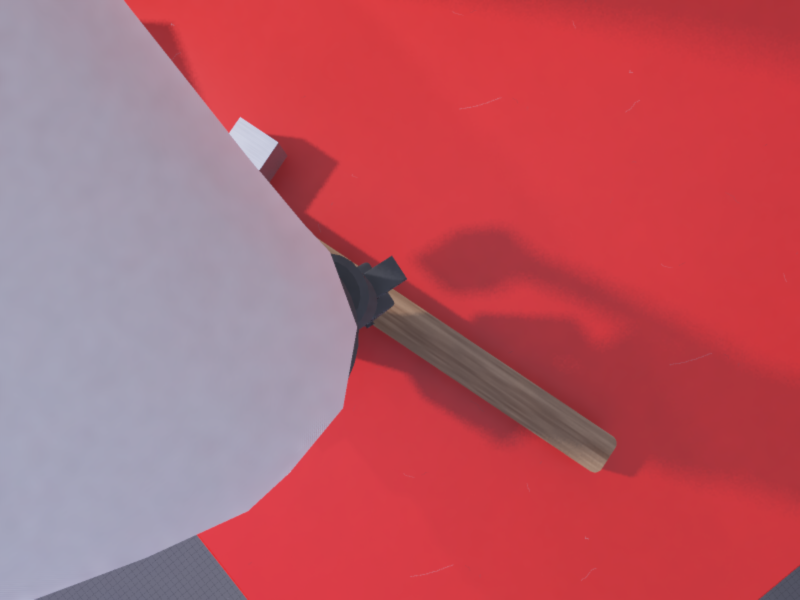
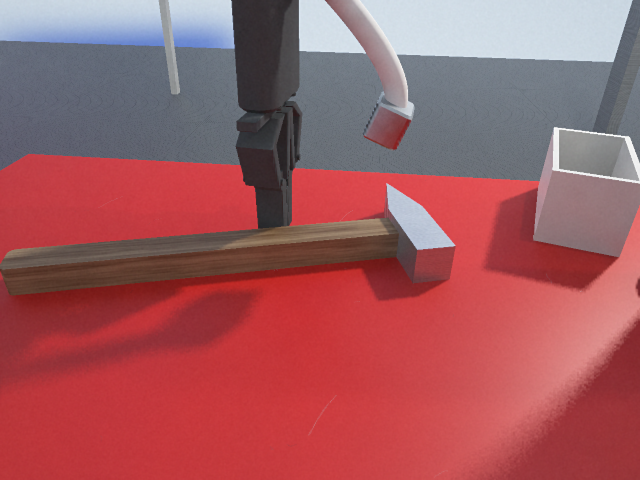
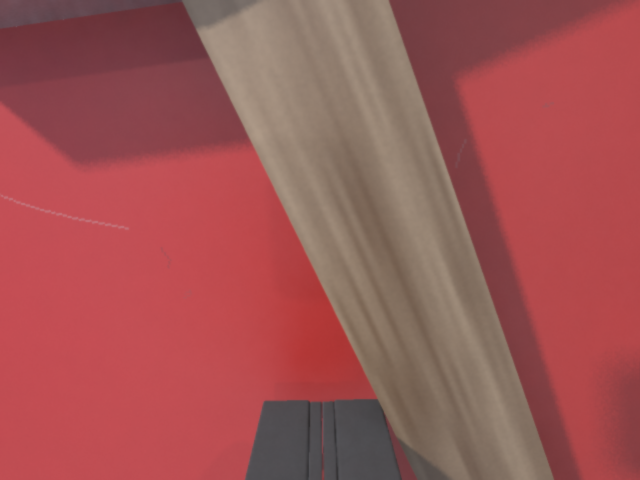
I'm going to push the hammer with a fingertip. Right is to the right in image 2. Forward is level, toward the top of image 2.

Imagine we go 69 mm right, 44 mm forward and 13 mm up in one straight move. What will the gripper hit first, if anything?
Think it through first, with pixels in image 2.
Path of the gripper's tip: (275, 226) to (367, 185)
Height above the table: 11 mm to 25 mm
Nothing is in the way.
Answer: Nothing
